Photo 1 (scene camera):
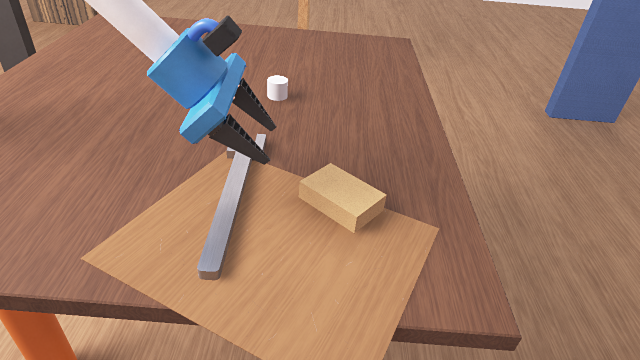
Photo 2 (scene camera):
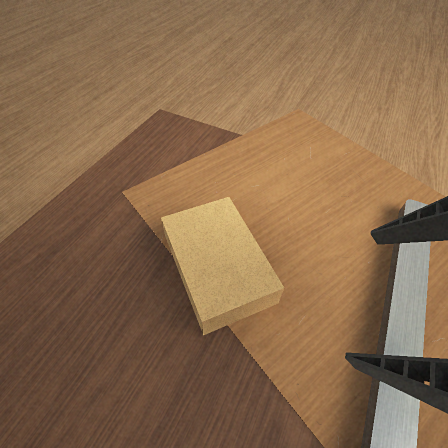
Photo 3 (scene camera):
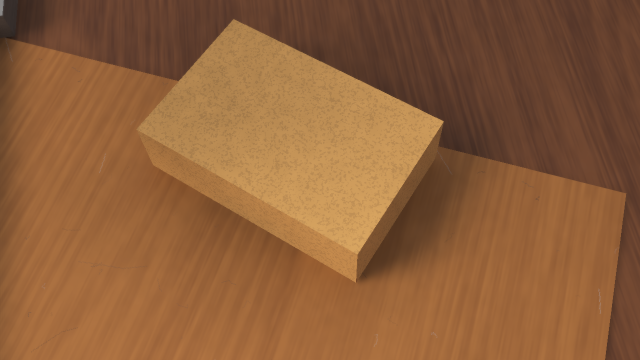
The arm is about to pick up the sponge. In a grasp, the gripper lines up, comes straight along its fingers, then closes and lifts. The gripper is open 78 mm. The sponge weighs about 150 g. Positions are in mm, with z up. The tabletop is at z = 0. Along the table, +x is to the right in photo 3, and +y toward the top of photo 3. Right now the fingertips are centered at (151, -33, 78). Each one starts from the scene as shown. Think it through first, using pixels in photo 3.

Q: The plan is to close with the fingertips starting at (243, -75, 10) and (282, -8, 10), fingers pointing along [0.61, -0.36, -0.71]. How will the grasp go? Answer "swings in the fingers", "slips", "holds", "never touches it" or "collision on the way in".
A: Open fingertips: (265, 238) and (363, 93)
Their height above the table: 10 mm
Way in: clear.
The fingers overlap it by 31 mm from their tips.
Width at the pads: 65 mm
Once gripped, the pads press on it head-on.
Weight: about 150 g
Center of mass: (291, 144)
The pads can hold that.
Answer: holds

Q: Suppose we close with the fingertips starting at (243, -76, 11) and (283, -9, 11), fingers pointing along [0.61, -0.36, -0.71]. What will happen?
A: Open fingertips: (266, 240) and (364, 94)
Their height above the table: 11 mm
Way in: clear.
The fingers overlap it by 30 mm from their tips.
Width at the pads: 65 mm
Once gripped, the pads press on it head-on.
Weight: about 150 g
Center of mass: (291, 144)
The pads can hold that.
Answer: It's held firmly, and lifts cleanly.

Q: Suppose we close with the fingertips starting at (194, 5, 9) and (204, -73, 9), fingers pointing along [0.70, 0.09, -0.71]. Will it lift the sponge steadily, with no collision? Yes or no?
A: Open fingertips: (162, 74) and (166, 235)
Their height above the table: 9 mm
Way in: clear.
The fingers overlap it by 14 mm from their tips.
They meet a corner or a slope.
That's too steep for friction to hold.
Answer: No
